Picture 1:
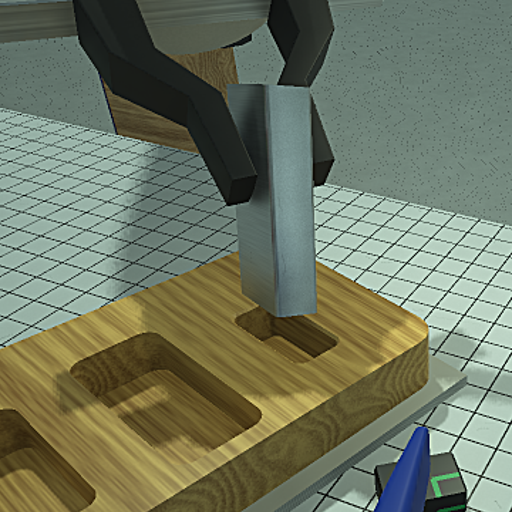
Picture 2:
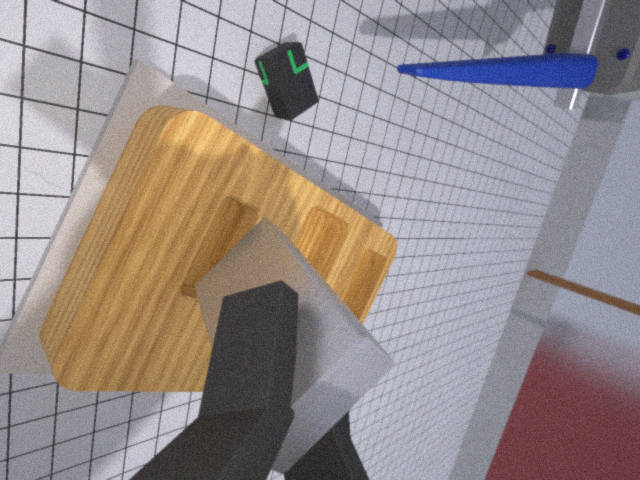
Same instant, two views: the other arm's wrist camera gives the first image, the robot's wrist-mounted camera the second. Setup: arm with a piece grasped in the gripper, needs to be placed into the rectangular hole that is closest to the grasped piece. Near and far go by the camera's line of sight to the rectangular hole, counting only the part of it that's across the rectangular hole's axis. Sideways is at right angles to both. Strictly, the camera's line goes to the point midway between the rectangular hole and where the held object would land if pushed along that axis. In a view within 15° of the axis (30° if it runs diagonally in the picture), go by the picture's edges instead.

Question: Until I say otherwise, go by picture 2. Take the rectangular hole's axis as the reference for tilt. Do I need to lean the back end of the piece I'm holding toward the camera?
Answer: No.
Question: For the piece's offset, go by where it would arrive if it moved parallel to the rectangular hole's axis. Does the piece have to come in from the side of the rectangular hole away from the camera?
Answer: Yes
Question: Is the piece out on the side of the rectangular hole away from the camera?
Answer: Yes
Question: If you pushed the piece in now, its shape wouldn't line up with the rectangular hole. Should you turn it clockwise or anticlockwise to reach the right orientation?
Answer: Turn it anticlockwise.
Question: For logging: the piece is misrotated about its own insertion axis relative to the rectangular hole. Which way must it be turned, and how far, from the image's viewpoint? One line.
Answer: counterclockwise 15 degrees
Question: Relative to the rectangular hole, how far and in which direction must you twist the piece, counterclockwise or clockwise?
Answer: Twist it 15° counterclockwise.
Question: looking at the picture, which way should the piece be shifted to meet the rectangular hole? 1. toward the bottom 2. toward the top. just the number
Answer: 1
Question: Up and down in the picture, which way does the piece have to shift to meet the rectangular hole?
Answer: Down
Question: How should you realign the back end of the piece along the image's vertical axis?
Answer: Tilt it up
